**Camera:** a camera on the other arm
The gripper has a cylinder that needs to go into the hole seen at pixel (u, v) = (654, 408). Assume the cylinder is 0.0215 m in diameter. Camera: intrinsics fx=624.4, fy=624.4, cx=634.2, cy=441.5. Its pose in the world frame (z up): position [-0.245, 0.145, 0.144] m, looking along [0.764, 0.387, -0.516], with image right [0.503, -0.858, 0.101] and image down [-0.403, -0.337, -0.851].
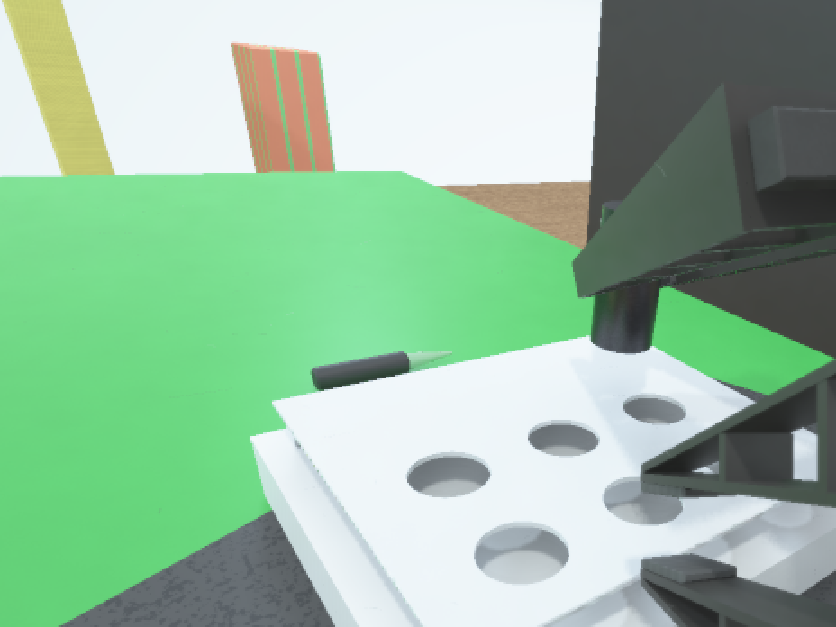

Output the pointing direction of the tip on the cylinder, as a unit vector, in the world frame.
[-0.03, 0.01, -1.00]
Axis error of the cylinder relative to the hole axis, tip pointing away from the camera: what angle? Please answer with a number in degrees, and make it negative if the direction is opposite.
-1.0
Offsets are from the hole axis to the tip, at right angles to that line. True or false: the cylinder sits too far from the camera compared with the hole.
True
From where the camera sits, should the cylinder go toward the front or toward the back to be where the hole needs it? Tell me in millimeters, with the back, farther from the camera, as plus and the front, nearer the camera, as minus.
-5 mm
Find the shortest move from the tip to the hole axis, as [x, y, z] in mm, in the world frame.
[2.3, -15.1, 0.0]
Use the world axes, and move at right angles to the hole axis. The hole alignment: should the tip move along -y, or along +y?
-y
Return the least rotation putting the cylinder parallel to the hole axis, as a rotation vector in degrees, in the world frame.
[-1, -1, 0]
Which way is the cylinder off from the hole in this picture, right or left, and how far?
Left, 14 mm
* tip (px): (621, 341)
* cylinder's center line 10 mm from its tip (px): (624, 313)
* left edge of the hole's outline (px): (622, 404)
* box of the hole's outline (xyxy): [622, 393, 686, 424]
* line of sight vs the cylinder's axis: 68.9°
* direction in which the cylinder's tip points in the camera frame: [-0.12, 0.86, 0.50]
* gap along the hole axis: 22 mm
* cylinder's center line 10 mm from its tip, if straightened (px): (623, 313)
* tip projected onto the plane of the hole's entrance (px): (615, 397)
